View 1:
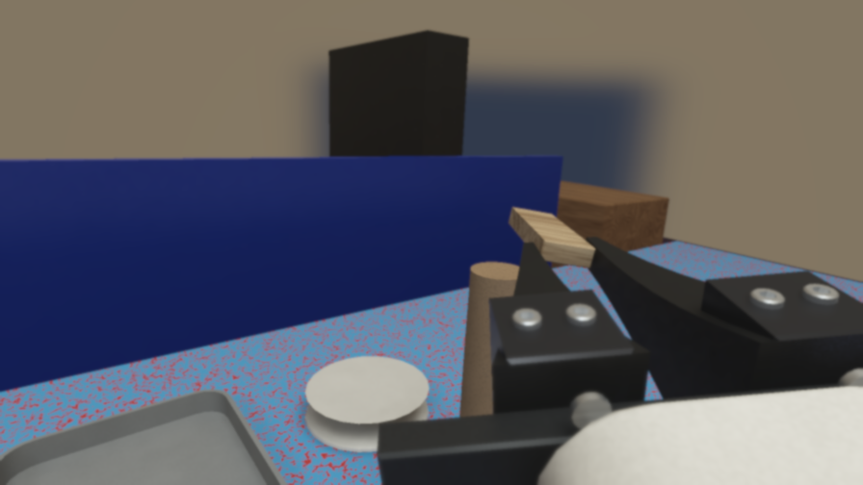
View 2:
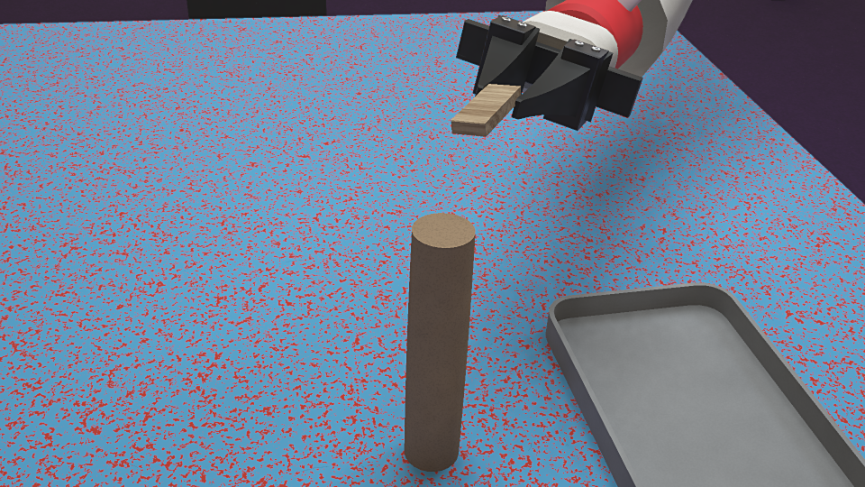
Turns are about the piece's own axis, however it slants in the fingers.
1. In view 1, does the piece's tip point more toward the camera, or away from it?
Away

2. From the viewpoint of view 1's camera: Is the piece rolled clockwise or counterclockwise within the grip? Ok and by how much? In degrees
15° clockwise
